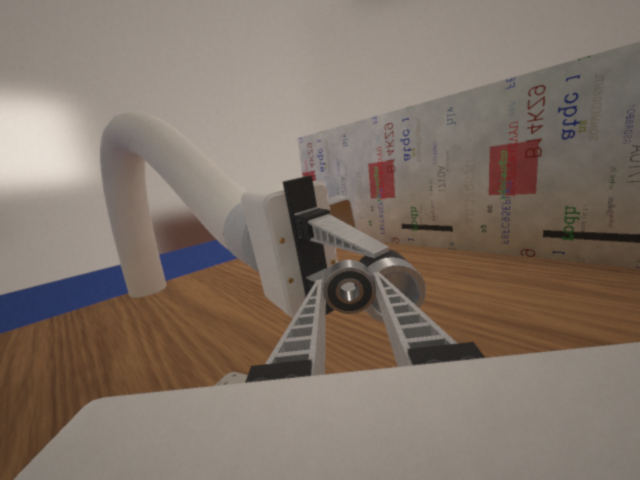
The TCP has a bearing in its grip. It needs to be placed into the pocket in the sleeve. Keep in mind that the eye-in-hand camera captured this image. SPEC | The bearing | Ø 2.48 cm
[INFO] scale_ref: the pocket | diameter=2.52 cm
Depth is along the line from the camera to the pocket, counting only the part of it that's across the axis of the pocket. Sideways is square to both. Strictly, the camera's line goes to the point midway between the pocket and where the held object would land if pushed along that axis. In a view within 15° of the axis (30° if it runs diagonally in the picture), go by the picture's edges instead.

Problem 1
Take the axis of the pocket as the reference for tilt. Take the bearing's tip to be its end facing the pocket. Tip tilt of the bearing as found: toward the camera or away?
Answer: As found, the tip is tilted 4° away from the camera.
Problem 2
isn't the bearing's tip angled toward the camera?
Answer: no
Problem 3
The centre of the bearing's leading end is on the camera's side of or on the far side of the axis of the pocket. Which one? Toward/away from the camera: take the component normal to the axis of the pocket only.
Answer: Camera's side
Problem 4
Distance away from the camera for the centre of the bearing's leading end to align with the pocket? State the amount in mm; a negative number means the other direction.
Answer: 20.1
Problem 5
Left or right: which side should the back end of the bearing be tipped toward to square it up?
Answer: Right
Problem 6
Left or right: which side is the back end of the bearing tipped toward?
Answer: Left
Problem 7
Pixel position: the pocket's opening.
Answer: (394, 295)
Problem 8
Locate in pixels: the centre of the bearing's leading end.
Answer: (348, 282)
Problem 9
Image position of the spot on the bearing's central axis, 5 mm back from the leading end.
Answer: (349, 287)
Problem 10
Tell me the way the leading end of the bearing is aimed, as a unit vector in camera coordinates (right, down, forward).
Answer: [0.03, -0.30, 0.95]
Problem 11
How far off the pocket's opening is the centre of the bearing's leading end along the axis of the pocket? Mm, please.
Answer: 1.6 mm
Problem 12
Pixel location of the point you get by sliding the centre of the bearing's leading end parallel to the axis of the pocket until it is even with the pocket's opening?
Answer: (347, 281)
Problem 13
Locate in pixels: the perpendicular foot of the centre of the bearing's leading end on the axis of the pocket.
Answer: (395, 296)
